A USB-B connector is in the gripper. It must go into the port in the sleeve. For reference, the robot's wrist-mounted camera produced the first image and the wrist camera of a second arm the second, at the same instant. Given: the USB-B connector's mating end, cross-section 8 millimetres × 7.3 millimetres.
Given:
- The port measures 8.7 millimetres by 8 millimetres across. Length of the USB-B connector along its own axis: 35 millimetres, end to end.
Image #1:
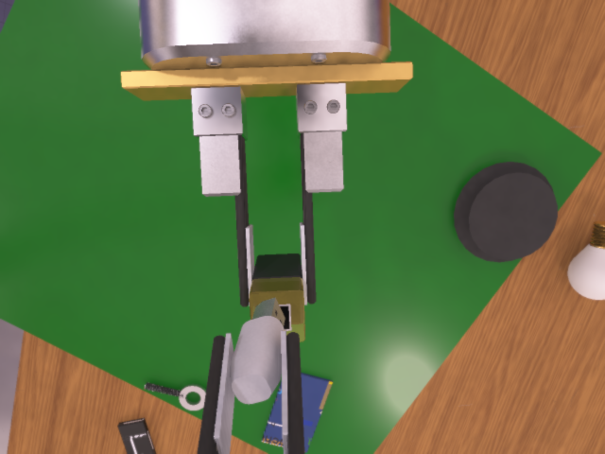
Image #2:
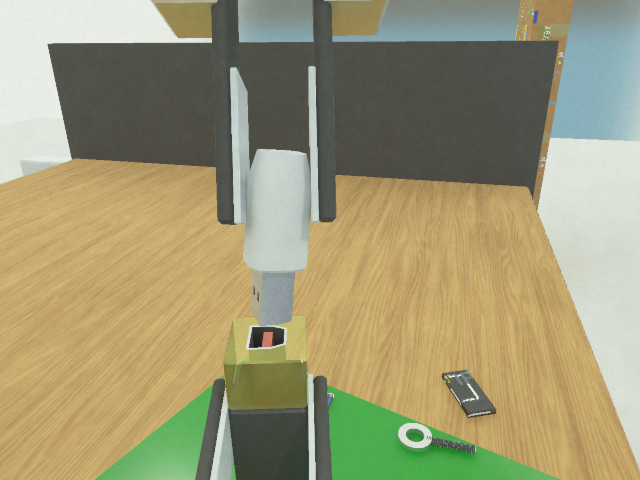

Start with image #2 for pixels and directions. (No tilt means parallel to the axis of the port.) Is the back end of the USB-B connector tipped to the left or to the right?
right
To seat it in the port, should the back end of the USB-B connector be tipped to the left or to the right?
left
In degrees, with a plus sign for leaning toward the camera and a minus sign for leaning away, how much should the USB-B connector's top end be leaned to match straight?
+7.7°
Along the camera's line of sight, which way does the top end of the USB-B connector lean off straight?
Away from the camera
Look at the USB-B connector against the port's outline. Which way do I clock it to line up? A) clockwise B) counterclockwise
A
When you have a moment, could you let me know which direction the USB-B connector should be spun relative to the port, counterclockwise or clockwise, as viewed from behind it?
Clockwise
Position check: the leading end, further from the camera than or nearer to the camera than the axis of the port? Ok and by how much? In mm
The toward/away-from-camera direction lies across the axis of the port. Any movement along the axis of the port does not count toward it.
nearer, 7.4 mm
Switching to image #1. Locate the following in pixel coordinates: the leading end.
(269, 310)
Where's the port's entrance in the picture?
(277, 318)
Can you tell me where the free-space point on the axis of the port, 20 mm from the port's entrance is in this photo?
(276, 347)
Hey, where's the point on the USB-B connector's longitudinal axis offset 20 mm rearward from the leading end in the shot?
(260, 350)
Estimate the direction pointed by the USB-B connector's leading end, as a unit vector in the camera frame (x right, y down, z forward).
[0.06, -0.38, 0.92]
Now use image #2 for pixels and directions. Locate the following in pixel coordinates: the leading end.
(271, 317)
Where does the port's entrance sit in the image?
(267, 336)
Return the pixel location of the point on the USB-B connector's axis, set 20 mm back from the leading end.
(277, 227)
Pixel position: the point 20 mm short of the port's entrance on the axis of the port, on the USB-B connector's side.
(262, 260)
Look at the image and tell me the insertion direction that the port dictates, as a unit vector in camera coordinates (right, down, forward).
[0.01, 0.92, 0.39]
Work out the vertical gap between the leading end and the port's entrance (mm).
9.8 mm
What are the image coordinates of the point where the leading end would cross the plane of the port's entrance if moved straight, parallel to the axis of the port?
(273, 355)
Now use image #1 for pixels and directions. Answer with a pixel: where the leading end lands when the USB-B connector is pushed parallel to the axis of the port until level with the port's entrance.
(270, 298)
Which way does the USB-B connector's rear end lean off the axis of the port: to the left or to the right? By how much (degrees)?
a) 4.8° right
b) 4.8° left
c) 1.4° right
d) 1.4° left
b
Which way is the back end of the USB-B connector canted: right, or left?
It's canted left.
